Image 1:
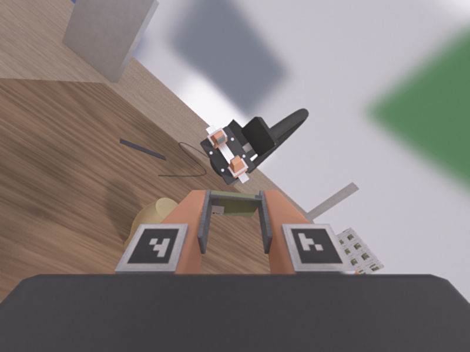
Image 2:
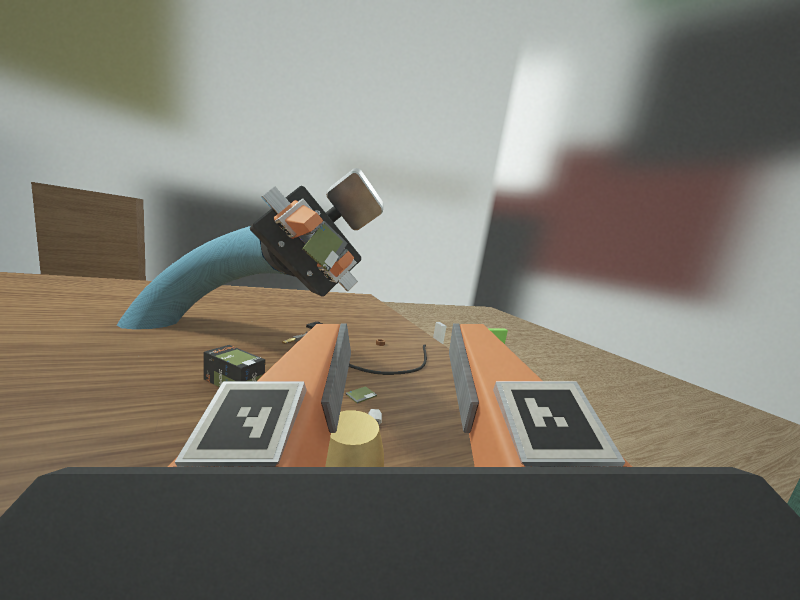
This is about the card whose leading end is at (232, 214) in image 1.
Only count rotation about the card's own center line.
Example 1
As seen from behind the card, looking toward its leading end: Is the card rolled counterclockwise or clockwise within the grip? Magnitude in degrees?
Clockwise, 4°
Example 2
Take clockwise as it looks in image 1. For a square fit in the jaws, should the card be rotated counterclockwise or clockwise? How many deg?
Counterclockwise, 4°
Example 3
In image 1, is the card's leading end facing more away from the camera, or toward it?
Away
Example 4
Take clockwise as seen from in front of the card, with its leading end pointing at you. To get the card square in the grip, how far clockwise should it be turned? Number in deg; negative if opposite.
4
